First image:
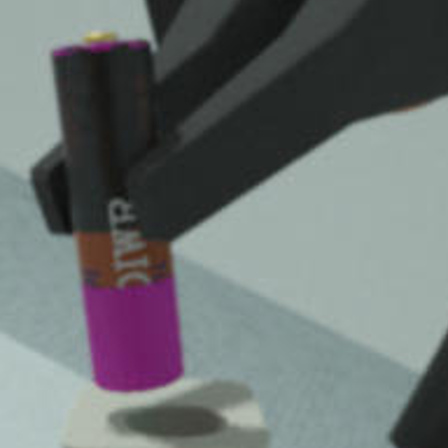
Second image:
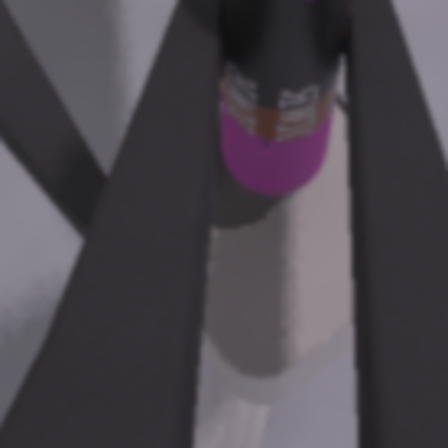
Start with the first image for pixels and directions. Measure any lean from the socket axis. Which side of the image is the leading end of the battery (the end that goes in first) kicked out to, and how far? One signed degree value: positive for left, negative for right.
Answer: -6°
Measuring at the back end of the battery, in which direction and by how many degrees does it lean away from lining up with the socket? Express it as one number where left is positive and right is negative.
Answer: +6°
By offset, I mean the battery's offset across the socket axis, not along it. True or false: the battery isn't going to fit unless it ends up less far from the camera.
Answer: True
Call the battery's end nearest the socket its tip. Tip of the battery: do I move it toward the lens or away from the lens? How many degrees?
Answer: Toward the lens, 5°
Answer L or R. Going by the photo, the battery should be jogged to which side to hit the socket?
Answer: R
